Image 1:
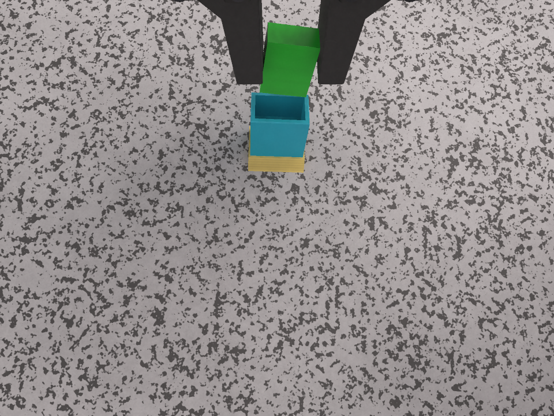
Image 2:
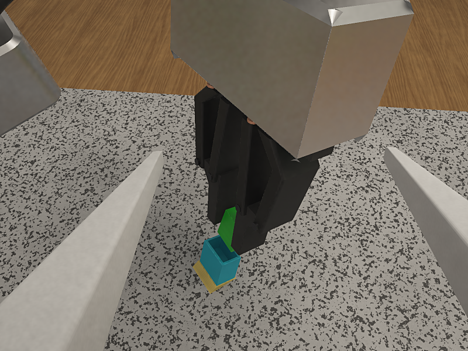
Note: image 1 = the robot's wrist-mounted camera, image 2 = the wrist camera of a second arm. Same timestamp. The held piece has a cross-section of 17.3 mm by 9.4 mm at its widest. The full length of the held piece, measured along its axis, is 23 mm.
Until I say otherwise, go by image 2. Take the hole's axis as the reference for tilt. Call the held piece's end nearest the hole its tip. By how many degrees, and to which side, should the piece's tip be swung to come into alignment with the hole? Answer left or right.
4.7 degrees, right
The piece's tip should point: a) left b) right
b
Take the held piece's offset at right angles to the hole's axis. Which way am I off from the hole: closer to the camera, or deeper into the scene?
Deeper into the scene.
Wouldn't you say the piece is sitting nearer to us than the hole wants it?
No
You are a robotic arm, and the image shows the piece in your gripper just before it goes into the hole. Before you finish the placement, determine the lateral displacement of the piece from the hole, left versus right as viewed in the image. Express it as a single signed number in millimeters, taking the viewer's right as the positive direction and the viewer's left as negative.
+3 mm
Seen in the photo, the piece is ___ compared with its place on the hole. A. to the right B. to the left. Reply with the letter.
A
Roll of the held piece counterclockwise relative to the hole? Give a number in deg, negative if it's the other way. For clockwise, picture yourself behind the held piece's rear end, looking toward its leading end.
0.0
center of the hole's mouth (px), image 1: [280, 107]
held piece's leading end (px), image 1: [282, 85]
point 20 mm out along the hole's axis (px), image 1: [284, 68]
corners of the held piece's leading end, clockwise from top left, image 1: [260, 73], [305, 78], [305, 97], [259, 92]
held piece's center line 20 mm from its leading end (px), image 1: [292, 41]
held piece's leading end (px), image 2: [229, 239]
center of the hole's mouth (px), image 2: [222, 248]
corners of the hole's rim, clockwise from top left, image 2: [207, 241], [222, 235], [237, 256], [223, 262]
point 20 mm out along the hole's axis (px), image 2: [228, 228]
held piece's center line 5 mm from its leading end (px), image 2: [231, 235]
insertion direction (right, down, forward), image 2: [-0.19, 0.73, 0.65]
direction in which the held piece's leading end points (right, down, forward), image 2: [-0.26, 0.68, 0.68]
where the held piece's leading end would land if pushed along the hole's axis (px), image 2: [227, 247]
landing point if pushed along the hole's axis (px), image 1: [281, 99]
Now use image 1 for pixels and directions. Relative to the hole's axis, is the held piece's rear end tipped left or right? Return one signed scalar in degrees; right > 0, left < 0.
4.8
